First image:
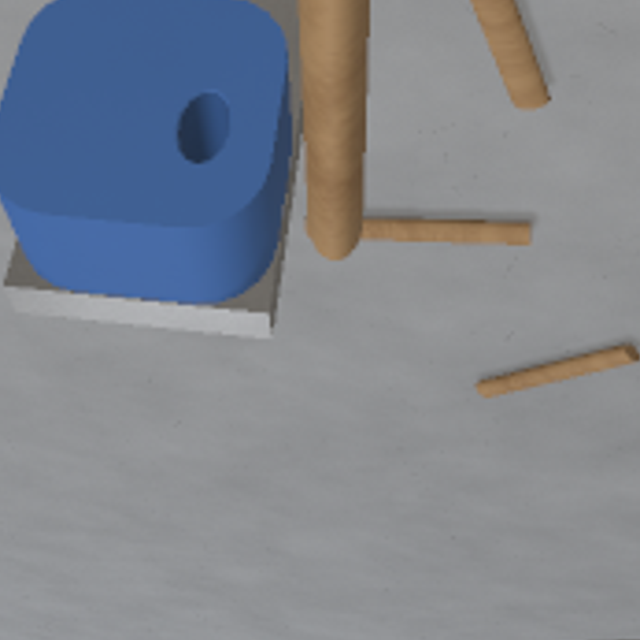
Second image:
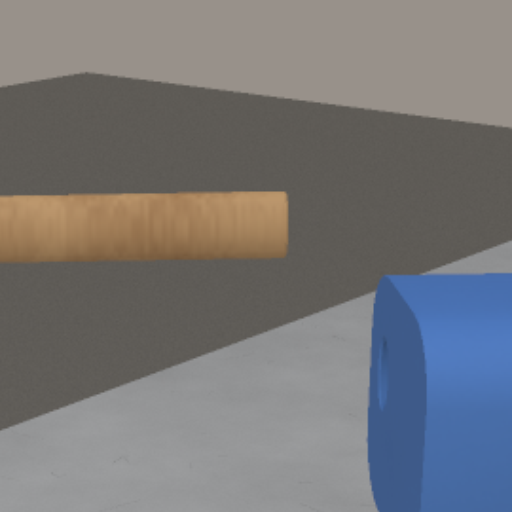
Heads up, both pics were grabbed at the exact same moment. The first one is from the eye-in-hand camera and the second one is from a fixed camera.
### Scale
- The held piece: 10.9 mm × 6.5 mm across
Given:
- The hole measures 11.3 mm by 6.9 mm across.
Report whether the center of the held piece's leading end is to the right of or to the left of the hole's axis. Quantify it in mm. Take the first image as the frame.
Right, 15.3 mm

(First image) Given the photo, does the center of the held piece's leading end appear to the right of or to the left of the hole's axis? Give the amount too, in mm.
Right, 15.3 mm

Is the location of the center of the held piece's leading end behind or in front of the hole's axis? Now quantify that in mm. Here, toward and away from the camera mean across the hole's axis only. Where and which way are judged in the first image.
In front, 22.7 mm

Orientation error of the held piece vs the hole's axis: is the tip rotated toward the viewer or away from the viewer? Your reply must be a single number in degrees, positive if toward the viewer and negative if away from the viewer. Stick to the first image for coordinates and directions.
0
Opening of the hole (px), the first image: (203, 125)
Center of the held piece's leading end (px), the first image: (335, 219)
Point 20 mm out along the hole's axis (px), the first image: (189, 38)
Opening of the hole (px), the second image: (383, 373)
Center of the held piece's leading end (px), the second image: (285, 224)
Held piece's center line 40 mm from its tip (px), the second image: (38, 228)
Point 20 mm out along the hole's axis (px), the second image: (251, 375)
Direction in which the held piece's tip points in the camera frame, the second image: [1.00, -0.02, -0.02]
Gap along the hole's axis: 12.6 mm
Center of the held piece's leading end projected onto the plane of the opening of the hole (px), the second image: (364, 223)
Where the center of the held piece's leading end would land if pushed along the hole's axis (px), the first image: (335, 266)

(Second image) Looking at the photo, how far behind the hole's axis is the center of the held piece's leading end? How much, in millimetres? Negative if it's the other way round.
13.7

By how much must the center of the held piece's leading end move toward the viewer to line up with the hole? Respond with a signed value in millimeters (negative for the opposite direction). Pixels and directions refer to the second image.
13.7
